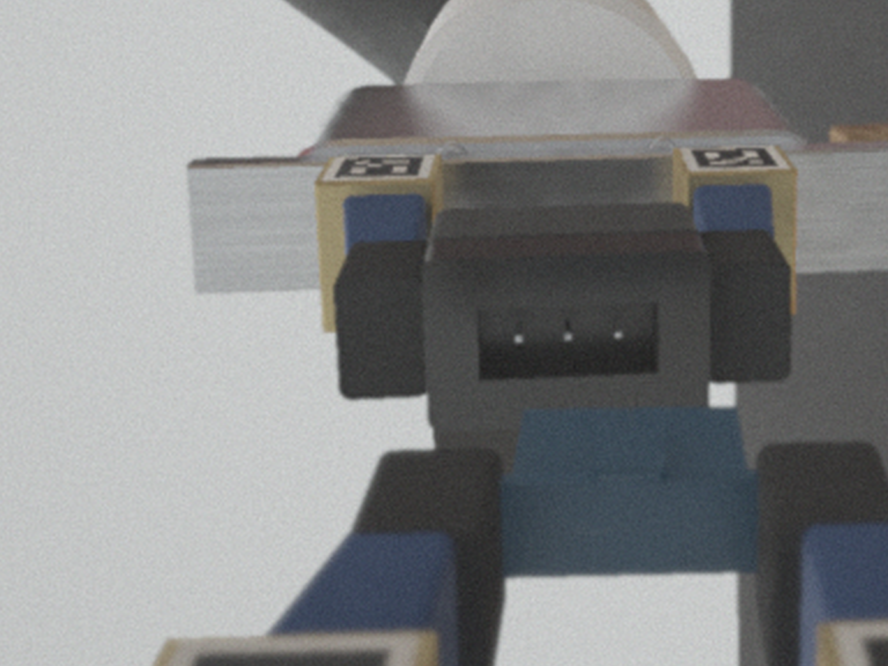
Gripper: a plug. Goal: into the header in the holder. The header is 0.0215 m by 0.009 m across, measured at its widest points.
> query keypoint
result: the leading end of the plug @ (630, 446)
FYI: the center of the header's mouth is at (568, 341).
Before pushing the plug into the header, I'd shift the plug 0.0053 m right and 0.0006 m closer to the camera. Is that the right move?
No. That move goes the wrong way. Tilt the plug's tail end 4° right, pivoting on its leading end. Shift the plug 0.0053 m left and 0.0006 m closer to the camera. Then push it straight in.
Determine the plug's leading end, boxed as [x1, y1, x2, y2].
[524, 404, 736, 487]
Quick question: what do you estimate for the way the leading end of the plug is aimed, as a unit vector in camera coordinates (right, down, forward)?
[-0.05, -0.21, 0.98]
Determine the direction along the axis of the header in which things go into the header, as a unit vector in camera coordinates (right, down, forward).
[-0.12, -0.20, 0.97]
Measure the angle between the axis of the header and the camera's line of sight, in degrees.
21°
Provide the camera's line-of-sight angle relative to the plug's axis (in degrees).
25°
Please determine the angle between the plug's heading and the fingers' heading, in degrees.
0°
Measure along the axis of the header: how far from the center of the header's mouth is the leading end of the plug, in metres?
0.0298 m
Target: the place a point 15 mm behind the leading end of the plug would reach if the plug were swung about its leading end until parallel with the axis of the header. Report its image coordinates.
(642, 518)
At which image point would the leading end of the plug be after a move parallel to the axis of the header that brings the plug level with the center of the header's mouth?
(613, 340)
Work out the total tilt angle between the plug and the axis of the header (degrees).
4°
